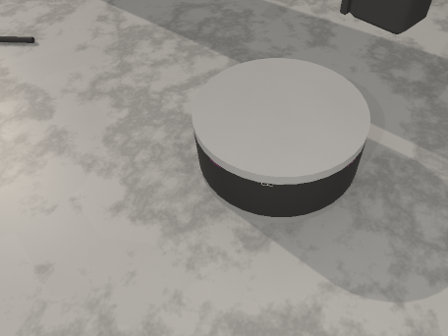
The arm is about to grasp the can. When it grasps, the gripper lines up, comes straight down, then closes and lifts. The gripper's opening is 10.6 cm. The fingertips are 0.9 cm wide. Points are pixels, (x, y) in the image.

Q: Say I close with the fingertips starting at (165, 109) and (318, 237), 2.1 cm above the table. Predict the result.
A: It slips out as the fingers close.
